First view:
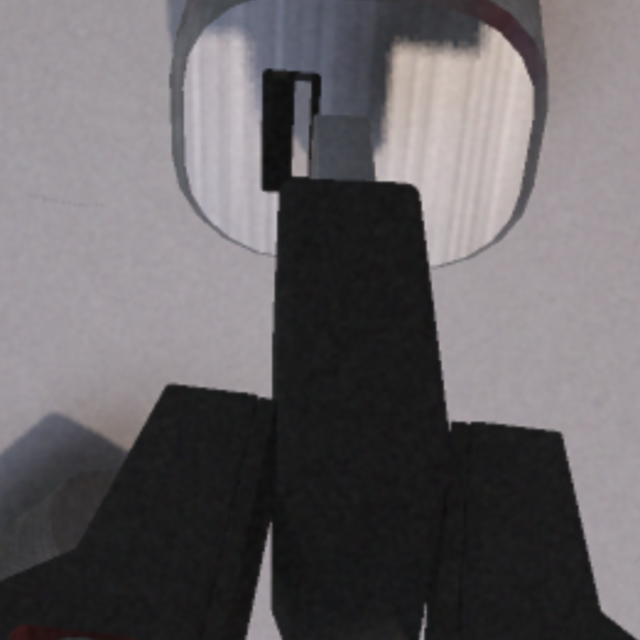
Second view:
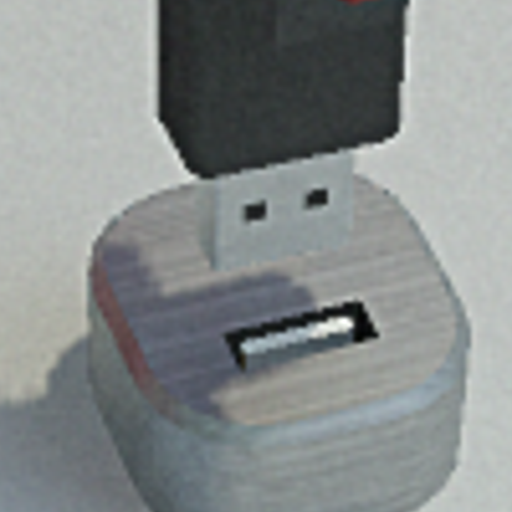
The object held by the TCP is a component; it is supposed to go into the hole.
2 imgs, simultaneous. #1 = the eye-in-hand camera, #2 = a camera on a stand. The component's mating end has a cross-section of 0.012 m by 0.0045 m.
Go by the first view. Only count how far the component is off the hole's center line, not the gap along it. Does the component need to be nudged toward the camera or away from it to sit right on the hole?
Away from it
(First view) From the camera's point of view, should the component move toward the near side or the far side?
Toward the far side.
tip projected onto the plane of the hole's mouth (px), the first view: [341, 128]
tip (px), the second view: [274, 243]
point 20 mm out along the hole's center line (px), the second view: [310, 157]
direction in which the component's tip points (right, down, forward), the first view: [-0.08, -0.70, 0.71]
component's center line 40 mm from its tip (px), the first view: [358, 575]
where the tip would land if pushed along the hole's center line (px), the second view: [271, 303]
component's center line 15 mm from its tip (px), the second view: [278, 96]
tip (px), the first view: [337, 176]
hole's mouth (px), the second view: [301, 335]
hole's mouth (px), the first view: [290, 134]
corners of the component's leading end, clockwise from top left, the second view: [196, 242], [333, 212], [352, 245], [214, 275]
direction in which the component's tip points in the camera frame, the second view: [0.01, 0.69, 0.72]
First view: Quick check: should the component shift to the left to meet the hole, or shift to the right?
It should shift to the left.
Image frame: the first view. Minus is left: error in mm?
4.3 mm
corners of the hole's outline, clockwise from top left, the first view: [262, 68], [321, 73], [315, 195], [260, 191]
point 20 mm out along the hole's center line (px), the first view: [268, 284]
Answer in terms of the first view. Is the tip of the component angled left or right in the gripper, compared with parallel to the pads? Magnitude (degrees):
left, 9 deg
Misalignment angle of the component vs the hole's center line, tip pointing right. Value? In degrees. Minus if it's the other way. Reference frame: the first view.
-5
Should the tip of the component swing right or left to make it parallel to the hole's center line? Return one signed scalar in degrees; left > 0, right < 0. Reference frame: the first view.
-5
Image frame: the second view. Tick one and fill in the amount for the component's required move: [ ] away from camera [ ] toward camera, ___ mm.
Toward camera, 3.6 mm
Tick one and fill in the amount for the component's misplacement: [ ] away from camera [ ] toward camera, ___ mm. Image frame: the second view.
Away from camera, 3.6 mm
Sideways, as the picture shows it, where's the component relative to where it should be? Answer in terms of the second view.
Too far left
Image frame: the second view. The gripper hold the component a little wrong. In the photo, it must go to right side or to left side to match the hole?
Right side
